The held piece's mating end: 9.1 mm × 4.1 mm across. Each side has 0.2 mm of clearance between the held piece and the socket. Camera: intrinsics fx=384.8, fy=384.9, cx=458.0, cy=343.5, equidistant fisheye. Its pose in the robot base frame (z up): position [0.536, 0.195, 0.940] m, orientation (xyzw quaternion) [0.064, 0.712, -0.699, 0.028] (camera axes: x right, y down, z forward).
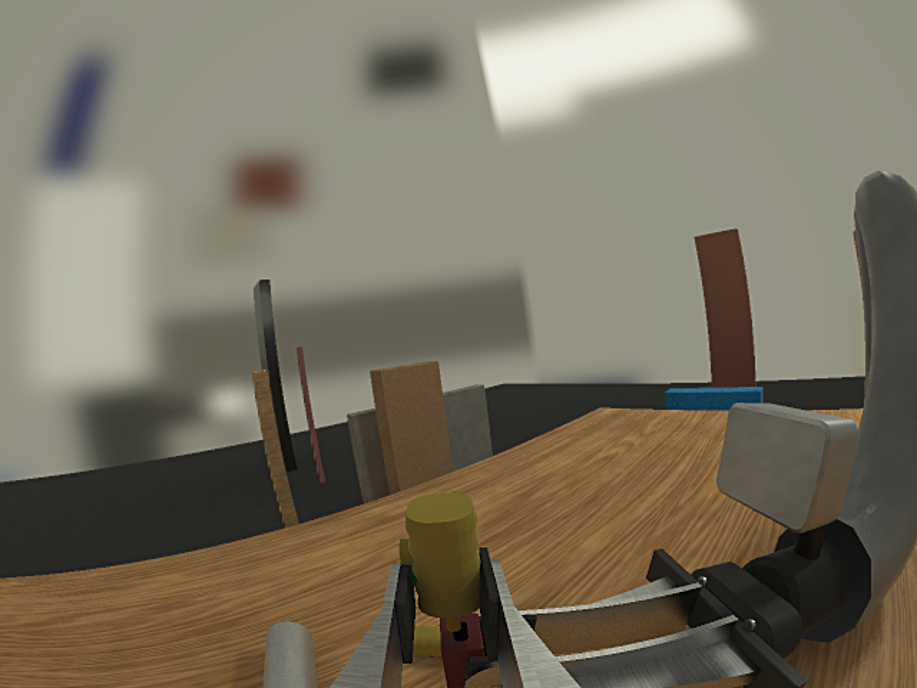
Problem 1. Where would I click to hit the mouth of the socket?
(460, 631)
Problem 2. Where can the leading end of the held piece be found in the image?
(453, 622)
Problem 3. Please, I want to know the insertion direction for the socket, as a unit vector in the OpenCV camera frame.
[0.08, 1.00, 0.02]
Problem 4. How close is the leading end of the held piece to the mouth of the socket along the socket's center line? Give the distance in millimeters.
5.8 mm
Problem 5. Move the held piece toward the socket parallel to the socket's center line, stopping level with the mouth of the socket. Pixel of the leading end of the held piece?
(455, 635)
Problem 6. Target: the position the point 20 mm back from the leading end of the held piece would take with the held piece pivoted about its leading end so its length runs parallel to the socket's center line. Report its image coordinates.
(447, 570)
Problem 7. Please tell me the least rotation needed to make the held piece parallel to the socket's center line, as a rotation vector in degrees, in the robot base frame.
[0, 0, 0]
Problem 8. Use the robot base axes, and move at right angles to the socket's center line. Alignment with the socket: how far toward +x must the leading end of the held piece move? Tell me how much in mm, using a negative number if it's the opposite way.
-1.6
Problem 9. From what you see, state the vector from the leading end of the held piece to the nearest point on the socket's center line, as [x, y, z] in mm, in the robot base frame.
[-1.6, -1.7, -0.1]
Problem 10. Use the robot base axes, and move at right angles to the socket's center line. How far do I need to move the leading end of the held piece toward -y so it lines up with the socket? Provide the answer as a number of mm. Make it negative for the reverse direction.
1.7
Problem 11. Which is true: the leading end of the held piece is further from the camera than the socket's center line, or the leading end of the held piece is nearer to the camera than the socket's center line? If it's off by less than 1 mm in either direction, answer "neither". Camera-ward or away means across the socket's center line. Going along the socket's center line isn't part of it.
nearer
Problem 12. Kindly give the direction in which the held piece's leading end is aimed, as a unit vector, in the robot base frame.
[0.05, 0.00, -1.00]
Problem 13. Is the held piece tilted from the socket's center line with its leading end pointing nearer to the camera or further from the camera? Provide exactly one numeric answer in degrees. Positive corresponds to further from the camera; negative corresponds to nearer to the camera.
0
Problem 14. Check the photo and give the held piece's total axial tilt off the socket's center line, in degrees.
0
